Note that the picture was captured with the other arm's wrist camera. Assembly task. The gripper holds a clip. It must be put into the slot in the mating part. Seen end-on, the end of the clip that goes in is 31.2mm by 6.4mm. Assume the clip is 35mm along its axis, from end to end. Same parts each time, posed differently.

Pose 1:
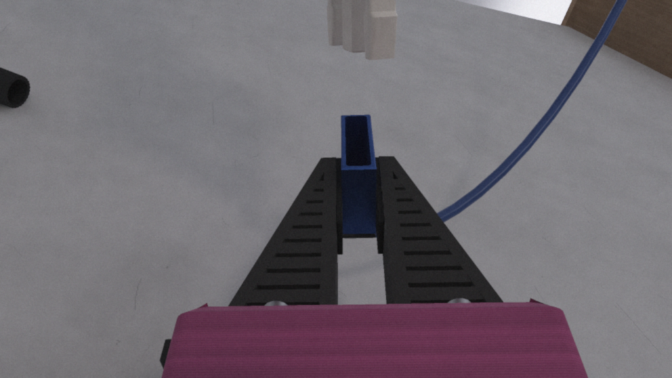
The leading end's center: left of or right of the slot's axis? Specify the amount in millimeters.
right, 0.7 mm
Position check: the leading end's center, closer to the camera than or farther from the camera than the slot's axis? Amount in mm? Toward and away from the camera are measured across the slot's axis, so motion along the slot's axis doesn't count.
closer, 10.7 mm
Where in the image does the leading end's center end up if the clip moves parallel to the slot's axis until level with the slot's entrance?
(359, 156)

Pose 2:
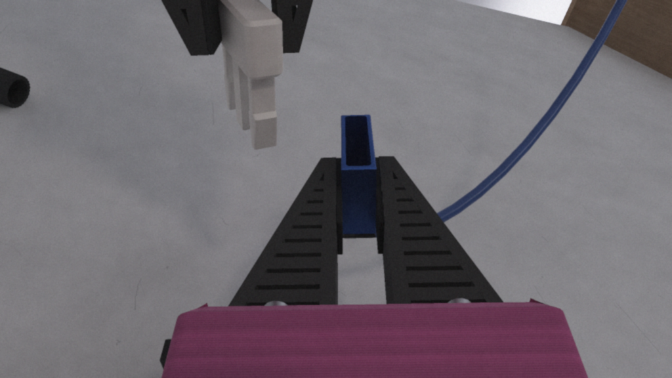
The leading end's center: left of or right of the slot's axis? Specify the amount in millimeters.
left, 30.5 mm
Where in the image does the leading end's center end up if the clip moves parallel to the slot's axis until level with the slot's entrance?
(253, 145)

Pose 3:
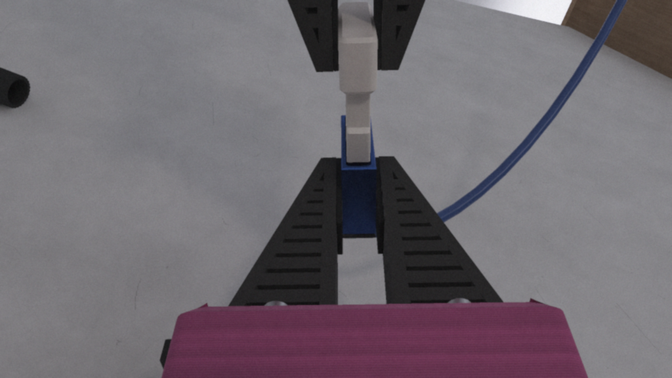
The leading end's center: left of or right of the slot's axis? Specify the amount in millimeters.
0.0 mm
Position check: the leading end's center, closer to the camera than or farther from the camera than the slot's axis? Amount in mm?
0.0 mm
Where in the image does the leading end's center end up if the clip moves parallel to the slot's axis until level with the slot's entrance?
(357, 138)

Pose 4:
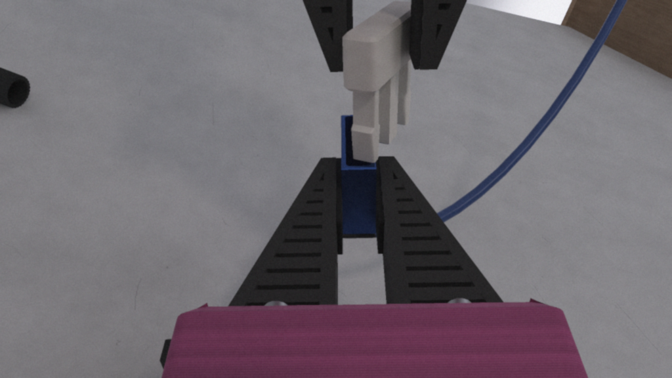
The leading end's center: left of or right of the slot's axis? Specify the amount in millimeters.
right, 7.4 mm
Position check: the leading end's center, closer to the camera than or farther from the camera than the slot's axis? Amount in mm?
closer, 1.3 mm
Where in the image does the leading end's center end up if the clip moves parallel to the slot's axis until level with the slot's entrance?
(382, 140)

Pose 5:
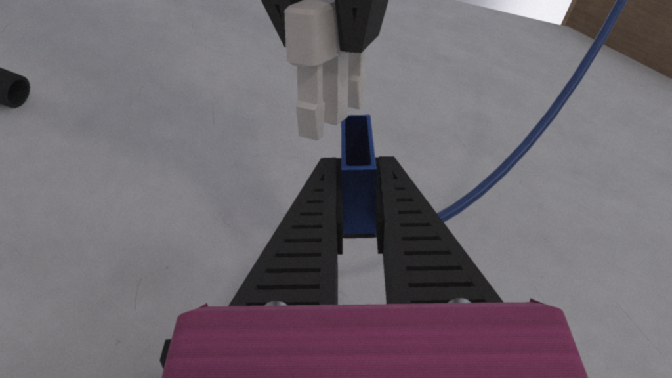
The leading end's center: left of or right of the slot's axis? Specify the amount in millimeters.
left, 7.0 mm
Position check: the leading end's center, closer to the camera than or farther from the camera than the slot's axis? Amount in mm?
farther, 1.5 mm
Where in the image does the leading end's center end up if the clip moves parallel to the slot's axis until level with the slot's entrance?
(333, 137)

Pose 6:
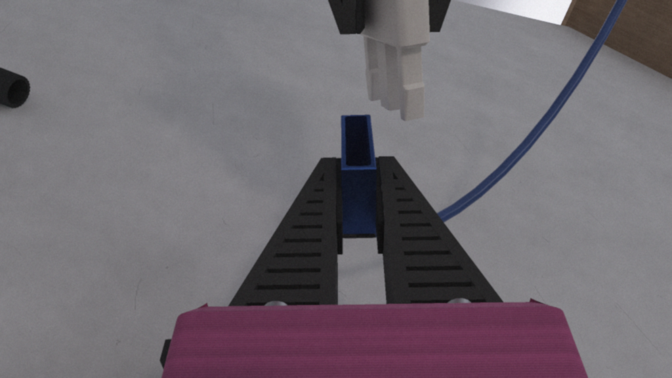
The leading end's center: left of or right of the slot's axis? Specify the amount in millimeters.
right, 11.1 mm
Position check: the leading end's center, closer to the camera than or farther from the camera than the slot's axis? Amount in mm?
farther, 13.8 mm
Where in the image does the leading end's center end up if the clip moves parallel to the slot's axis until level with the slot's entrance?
(394, 118)
